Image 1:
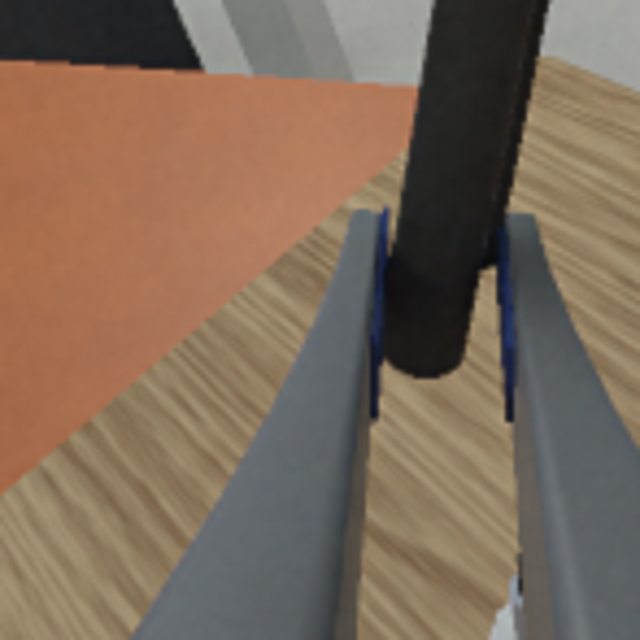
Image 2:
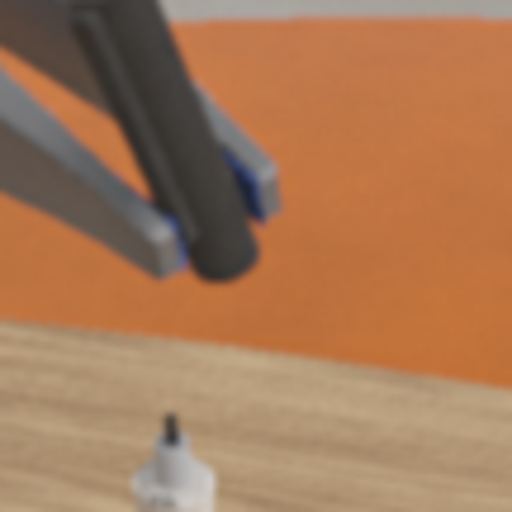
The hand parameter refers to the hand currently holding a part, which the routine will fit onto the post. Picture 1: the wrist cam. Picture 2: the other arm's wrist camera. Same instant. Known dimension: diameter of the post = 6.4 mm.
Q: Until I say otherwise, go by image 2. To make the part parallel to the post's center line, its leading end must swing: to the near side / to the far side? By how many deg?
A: Near side, 10°
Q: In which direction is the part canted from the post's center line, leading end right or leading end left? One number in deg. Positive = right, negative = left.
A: 16
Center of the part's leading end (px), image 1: x=420, y=345
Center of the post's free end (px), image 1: x=523, y=556
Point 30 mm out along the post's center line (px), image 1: x=486, y=373
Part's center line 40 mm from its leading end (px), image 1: x=470, y=70
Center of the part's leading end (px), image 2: x=226, y=259
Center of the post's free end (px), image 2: x=170, y=416
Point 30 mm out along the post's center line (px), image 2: x=163, y=266
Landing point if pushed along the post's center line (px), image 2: x=228, y=414
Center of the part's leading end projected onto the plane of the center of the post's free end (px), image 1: x=462, y=529
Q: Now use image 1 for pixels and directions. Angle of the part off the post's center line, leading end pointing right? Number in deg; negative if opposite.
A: -18
